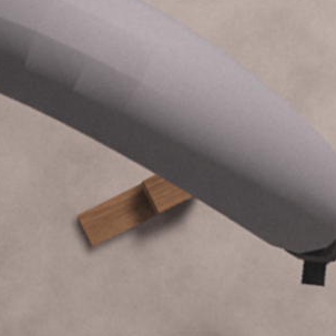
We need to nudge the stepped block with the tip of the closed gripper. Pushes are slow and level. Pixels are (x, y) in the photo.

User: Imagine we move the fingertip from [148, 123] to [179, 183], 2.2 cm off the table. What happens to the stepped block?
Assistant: It slides, and turns clockwise by about 25° (seen from above).
